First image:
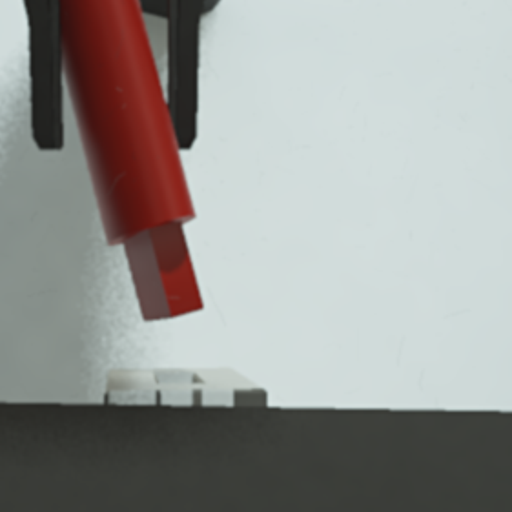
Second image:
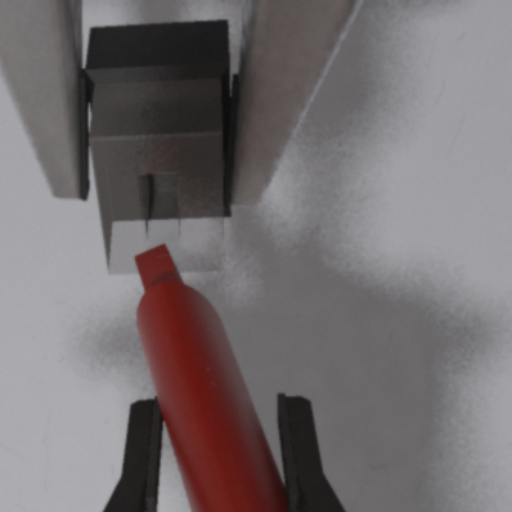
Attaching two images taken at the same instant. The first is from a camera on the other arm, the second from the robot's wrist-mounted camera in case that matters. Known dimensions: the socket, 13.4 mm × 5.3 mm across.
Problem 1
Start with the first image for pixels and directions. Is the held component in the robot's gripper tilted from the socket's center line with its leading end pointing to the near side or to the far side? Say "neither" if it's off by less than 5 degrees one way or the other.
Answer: neither
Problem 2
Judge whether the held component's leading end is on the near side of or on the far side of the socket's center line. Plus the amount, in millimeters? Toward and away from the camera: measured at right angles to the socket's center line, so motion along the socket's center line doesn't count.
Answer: far side, 6.2 mm
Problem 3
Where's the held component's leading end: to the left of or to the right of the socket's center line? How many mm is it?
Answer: left, 0.6 mm
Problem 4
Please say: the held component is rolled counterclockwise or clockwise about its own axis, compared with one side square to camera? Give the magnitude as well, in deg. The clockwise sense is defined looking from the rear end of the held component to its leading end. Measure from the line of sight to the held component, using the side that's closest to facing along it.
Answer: counterclockwise, 19 degrees
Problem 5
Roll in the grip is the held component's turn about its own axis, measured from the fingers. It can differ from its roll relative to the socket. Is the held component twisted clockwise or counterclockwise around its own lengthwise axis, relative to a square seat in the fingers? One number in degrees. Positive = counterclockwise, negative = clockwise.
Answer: 16
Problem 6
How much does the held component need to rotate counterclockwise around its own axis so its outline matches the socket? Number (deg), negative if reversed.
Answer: -16
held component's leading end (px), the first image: (172, 316)
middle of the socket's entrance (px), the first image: (177, 377)
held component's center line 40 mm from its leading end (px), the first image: (103, 55)
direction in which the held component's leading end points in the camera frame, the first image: [0.26, 0.96, -0.07]
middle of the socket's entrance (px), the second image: (160, 210)
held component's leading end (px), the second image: (163, 276)
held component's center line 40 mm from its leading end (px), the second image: (234, 486)
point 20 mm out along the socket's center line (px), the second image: (157, 303)
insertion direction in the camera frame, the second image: [0.04, -0.78, 0.63]
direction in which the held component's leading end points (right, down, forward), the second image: [-0.21, -0.74, 0.64]
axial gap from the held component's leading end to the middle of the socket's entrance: 8.1 mm
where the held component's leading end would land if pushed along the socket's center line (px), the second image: (164, 240)
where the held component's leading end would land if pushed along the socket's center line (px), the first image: (173, 372)
